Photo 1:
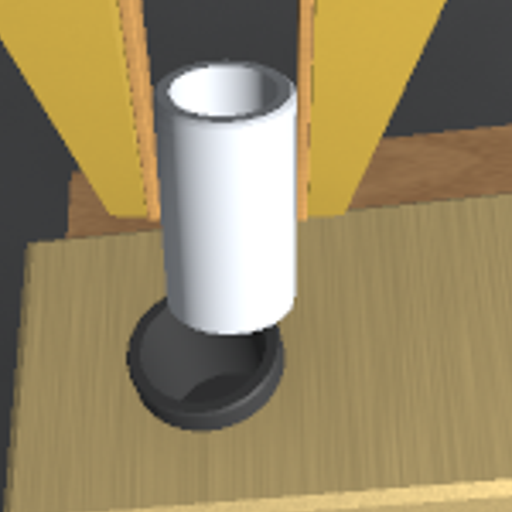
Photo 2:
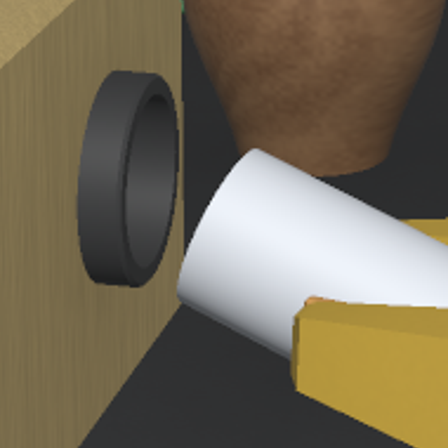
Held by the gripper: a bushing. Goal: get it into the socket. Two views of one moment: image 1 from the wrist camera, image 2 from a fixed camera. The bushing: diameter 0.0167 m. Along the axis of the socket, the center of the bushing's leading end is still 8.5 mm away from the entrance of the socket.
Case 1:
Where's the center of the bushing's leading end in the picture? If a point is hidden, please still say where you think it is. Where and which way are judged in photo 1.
(230, 295)
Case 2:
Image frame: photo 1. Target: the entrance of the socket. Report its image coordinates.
(202, 346)
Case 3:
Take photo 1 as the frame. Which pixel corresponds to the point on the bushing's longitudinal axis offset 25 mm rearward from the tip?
(224, 119)
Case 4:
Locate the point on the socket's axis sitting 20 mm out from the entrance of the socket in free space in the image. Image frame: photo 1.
(172, 259)
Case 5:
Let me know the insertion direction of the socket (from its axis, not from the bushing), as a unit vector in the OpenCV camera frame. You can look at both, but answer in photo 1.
[0.13, 0.46, 0.88]
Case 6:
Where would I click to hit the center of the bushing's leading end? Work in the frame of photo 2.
(220, 225)
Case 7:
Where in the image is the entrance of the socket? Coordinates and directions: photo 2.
(151, 180)
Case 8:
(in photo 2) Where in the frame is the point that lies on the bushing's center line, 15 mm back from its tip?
(354, 295)
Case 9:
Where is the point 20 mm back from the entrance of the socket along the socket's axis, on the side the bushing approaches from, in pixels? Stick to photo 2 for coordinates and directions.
(346, 197)
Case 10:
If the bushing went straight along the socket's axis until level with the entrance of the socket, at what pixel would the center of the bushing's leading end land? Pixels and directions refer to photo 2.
(136, 217)
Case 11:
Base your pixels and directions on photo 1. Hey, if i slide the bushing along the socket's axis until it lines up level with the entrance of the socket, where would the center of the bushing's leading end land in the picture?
(240, 331)
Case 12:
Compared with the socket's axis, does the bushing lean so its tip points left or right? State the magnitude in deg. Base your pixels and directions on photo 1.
Left, 12.2°
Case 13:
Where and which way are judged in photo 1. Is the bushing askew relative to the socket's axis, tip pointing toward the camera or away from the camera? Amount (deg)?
Toward, 18.0°
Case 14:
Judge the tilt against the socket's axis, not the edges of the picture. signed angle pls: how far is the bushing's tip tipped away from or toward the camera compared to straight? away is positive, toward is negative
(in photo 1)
-18.0°
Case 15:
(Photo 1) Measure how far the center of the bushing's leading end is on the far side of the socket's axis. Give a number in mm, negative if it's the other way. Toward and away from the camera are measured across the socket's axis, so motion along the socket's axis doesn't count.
0.6
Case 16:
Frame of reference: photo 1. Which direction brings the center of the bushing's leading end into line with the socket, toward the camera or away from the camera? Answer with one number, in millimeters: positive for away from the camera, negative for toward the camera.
-0.6
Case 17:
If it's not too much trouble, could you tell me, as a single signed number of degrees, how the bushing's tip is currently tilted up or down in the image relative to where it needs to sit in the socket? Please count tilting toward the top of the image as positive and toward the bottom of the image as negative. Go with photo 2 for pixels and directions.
+21.7°
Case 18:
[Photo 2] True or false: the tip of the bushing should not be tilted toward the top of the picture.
True
